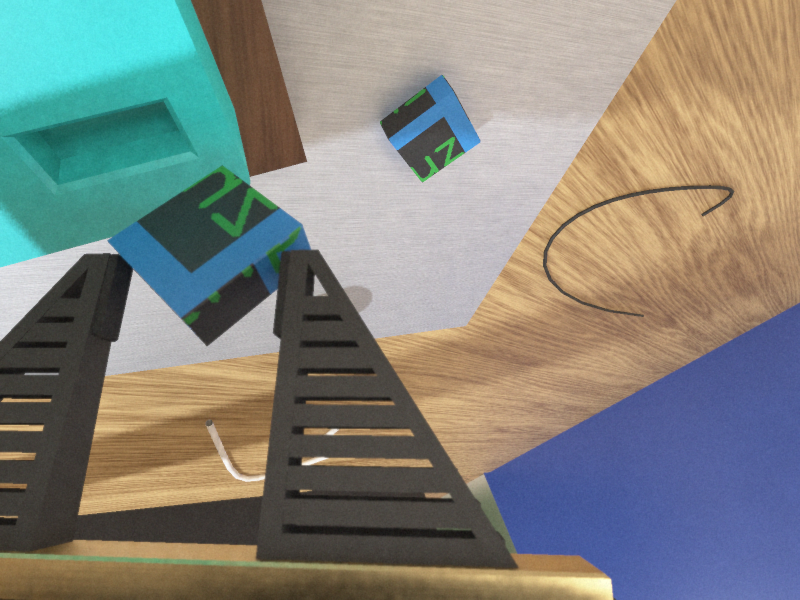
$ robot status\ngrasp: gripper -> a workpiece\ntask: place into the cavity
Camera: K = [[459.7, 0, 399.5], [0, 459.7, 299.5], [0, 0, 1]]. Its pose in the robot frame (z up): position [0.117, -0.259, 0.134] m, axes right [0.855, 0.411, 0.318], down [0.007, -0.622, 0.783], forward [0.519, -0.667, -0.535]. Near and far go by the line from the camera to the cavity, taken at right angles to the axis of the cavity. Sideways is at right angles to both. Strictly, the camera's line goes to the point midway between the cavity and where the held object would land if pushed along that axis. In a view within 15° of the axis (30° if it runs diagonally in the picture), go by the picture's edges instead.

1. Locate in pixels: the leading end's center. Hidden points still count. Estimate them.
[178, 218]

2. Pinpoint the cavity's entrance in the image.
[108, 148]

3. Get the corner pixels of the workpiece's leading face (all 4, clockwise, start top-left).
[105, 239], [221, 164], [239, 200], [135, 272]

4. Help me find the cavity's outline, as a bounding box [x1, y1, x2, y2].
[13, 104, 191, 189]

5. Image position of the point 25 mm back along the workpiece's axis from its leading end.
[253, 283]

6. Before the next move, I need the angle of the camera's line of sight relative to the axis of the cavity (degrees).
36°

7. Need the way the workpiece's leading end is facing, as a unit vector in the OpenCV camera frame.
[-0.73, -0.54, 0.41]

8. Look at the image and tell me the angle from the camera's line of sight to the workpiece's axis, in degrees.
40°

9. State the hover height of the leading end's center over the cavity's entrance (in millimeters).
15.5 mm

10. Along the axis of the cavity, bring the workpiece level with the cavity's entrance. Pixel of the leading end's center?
[174, 169]

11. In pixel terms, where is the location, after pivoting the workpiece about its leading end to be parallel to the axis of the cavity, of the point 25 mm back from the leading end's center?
[187, 317]

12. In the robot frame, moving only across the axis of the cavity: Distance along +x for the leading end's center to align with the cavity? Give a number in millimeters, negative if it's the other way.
-12.2

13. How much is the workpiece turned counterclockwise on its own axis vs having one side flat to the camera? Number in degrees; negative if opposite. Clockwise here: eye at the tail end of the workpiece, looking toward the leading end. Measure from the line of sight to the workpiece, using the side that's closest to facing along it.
-12

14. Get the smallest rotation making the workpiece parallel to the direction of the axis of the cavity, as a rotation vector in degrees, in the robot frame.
[14, -25, 0]

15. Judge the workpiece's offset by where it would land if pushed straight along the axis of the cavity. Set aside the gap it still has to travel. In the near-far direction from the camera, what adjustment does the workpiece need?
Move it nearer the camera.

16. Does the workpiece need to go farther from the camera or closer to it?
Closer to the camera, by 3.6 mm.

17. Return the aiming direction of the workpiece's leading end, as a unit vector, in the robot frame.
[-0.42, -0.24, -0.88]

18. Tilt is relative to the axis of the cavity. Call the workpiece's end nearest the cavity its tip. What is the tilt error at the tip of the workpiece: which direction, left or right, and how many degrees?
Left, 25°

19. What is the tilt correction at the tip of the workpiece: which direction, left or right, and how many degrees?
Right, 25°

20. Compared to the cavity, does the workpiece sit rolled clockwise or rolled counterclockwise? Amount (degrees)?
Counterclockwise, 1°

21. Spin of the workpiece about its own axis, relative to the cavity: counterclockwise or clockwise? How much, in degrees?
Counterclockwise, 1°

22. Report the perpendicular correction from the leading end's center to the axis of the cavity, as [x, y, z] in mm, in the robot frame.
[-12.2, 2.9, 0.0]

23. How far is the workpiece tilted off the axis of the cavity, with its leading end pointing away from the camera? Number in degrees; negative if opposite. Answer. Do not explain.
14

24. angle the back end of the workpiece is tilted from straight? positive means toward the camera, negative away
+14°

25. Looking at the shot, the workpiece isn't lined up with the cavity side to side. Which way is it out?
Right

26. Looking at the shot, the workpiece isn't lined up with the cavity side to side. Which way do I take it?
Left
